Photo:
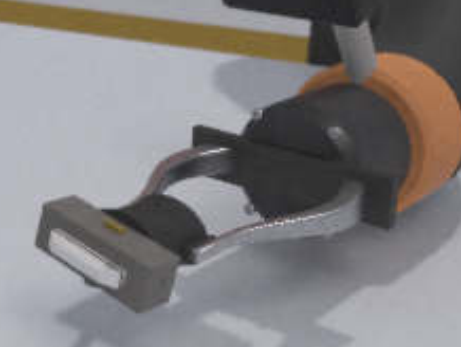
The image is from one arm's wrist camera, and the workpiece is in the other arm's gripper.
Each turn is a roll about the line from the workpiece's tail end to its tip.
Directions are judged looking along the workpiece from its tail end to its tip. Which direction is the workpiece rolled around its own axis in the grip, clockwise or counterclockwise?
counterclockwise
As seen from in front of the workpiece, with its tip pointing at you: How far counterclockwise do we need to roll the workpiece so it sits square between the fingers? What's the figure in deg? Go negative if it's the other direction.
10
